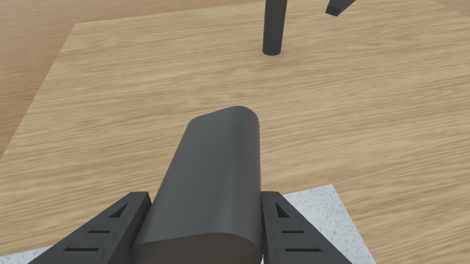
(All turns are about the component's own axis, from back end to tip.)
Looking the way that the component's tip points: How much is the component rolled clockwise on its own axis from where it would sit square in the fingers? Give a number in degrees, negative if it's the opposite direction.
-19
